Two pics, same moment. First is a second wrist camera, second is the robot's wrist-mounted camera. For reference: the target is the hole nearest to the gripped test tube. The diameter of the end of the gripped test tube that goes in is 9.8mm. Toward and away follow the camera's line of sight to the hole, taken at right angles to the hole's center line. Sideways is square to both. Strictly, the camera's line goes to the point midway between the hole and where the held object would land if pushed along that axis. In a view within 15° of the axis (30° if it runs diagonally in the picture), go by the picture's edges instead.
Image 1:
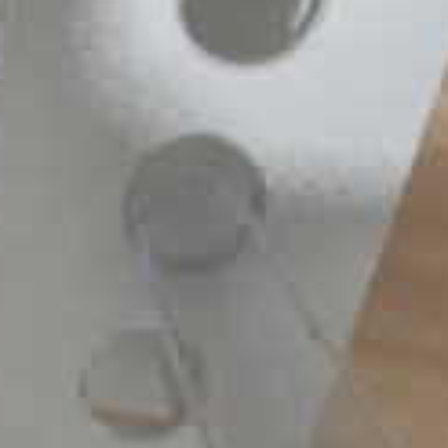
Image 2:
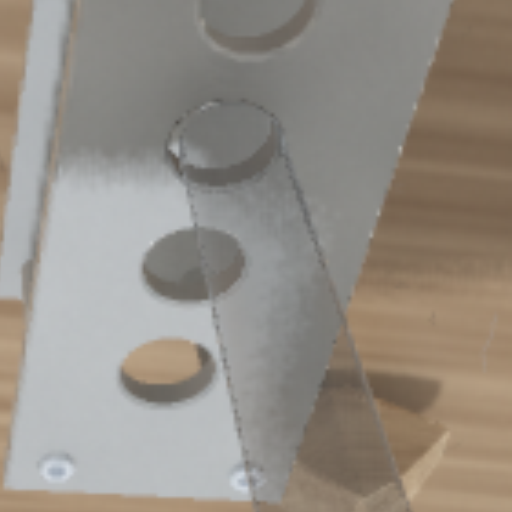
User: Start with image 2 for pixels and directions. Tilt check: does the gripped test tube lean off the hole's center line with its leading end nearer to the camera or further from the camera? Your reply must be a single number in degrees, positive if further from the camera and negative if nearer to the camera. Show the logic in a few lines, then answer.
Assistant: Leading end at [229, 140]
30 mm back along its center line: [295, 379]
If it were straight, that would be at [307, 393]
The difference has a component of 15.8 px nearer to the camera
At about 9.18 px/mm, that's 15.8 / 9.18 = 1.7 mm
Its back end leans asin(1.7 / 30) = 3° that way, so its leading end points further from the camera
Final answer: 3
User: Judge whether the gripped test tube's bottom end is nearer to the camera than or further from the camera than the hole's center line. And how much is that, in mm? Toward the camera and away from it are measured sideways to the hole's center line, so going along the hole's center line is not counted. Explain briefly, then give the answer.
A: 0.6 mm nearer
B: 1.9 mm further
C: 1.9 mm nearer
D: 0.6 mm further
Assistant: Image 2: leading end at [229, 140], hole at [224, 147]
Image 1: leading end at [193, 237], hole at [194, 205]
Let g be the gap along the axis, d the offset away from image 2's camera, and s the offset to the right in image 2
s ≈ 0.6 mm
In image 2 it looks -0.5 mm out along the axis: 0.65 g + 0.76 d = -0.5
In image 1 it looks 2.1 mm out along the axis: 0.32 g - 0.91 d - 0.26 s = 2.1
Solving: g = 1.5 mm, d = -1.9 mm
Final answer: C
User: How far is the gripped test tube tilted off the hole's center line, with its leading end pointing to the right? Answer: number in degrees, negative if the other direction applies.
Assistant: 1
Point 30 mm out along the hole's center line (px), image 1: [268, 355]
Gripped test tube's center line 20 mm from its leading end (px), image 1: [246, 348]
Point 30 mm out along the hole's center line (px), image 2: [299, 395]
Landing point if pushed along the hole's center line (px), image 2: [226, 130]
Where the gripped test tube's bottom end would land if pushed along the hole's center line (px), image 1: [190, 231]
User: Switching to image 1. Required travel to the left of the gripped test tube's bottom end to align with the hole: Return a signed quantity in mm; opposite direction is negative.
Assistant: -1.1
